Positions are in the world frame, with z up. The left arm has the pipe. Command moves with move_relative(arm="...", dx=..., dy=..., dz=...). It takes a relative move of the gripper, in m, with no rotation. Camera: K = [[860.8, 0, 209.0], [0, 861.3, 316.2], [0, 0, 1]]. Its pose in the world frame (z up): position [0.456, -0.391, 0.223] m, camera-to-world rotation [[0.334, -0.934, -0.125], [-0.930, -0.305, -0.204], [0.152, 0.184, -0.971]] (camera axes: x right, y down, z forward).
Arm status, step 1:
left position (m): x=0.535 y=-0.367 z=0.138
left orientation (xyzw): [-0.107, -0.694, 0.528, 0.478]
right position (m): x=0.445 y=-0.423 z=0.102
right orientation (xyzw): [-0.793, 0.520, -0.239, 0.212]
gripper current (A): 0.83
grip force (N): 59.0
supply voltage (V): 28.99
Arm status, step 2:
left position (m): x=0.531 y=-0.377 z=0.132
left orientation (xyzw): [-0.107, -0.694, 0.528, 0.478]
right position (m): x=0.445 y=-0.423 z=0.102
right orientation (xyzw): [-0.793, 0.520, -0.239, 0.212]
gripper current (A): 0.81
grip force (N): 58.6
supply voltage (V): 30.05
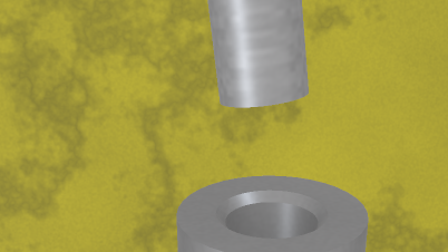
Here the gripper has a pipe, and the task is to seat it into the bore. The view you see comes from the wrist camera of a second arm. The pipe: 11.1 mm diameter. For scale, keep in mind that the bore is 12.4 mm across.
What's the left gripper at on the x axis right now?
0.531
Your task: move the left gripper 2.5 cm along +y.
move_relative(arm="left", dx=0.000, dy=0.025, dz=0.000)
